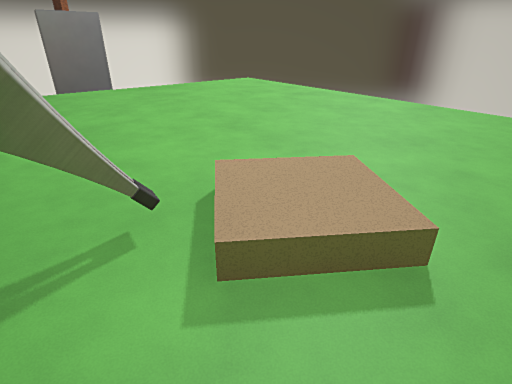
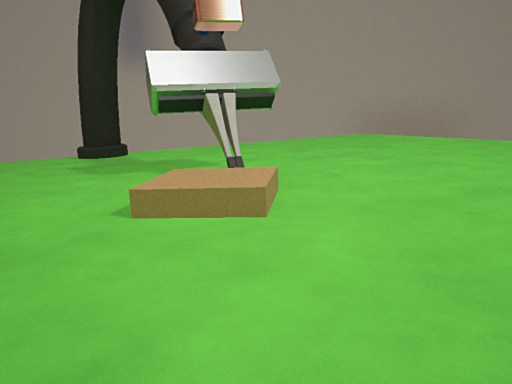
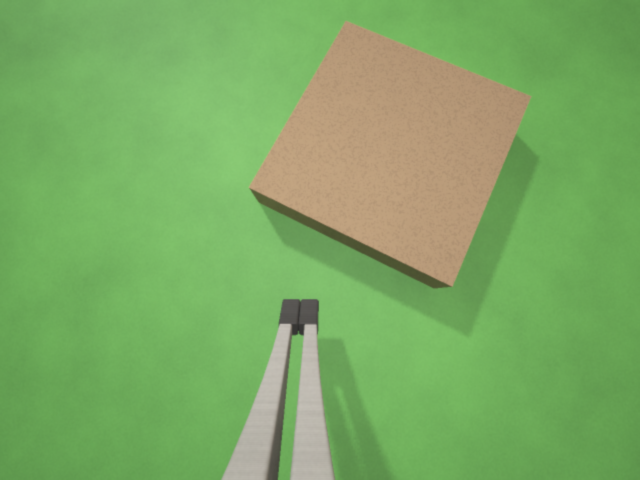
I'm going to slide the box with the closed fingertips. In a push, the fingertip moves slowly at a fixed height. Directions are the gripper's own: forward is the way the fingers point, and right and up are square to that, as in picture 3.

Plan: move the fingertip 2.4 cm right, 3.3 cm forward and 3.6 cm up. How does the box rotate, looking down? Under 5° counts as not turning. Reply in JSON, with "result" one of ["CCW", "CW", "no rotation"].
{"result": "no rotation"}
